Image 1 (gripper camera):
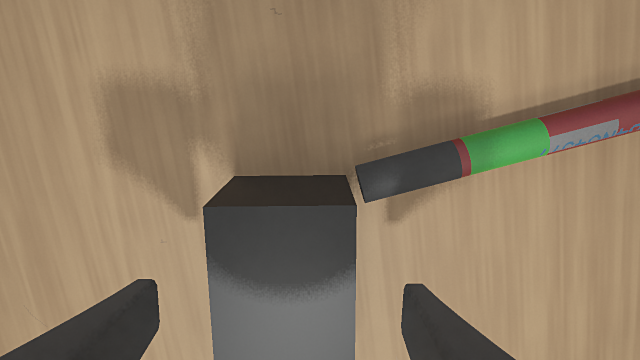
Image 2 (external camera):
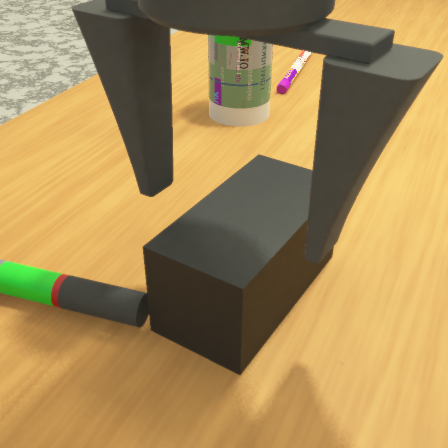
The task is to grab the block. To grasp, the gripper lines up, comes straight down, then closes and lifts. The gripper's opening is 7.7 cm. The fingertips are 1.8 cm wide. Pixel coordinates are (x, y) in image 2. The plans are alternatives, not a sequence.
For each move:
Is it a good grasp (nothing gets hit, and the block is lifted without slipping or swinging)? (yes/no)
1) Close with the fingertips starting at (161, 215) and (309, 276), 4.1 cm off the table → yes
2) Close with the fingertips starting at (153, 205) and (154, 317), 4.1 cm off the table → no
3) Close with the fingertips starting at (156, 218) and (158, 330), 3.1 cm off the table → no
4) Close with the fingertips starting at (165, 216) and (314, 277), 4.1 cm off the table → yes
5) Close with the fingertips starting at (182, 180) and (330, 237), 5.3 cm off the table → no
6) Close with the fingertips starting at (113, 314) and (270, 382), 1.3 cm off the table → no
